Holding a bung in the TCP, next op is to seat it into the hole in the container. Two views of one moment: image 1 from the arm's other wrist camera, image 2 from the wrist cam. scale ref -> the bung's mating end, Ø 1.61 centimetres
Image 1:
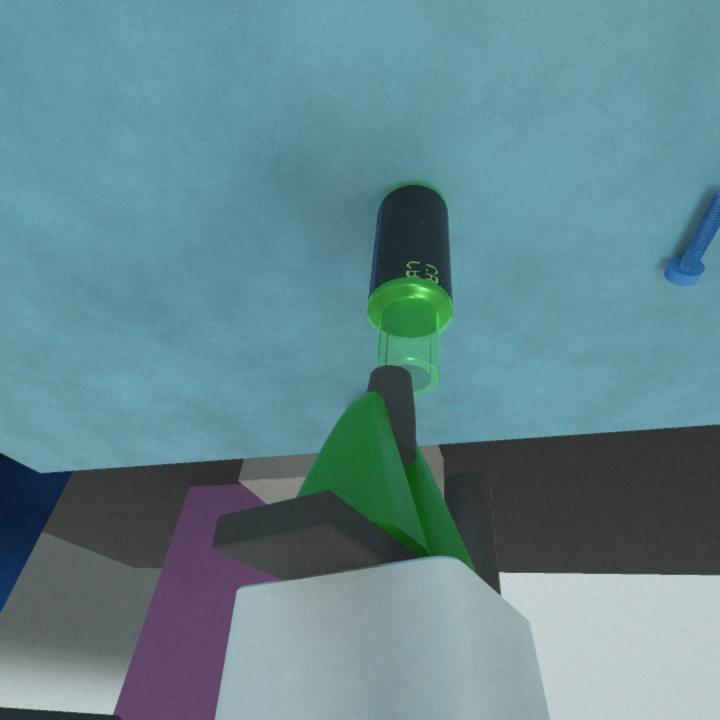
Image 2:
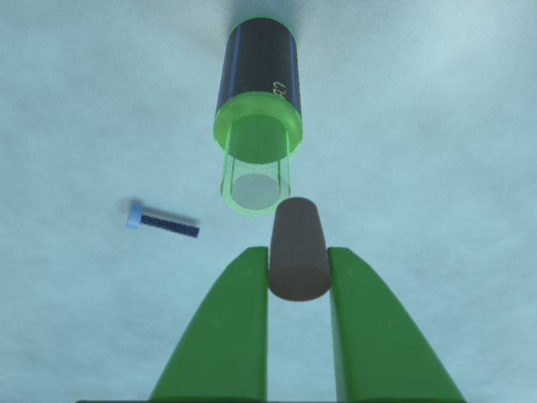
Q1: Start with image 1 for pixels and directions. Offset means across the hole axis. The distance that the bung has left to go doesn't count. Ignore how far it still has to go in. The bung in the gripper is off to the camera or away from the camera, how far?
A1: To the camera, 12 mm.
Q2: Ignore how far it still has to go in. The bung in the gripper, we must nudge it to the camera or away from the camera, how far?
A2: Away from the camera, 12 mm.
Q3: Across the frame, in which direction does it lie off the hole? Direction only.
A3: left
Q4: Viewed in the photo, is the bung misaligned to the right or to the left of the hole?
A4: Left
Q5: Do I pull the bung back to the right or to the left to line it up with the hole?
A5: right
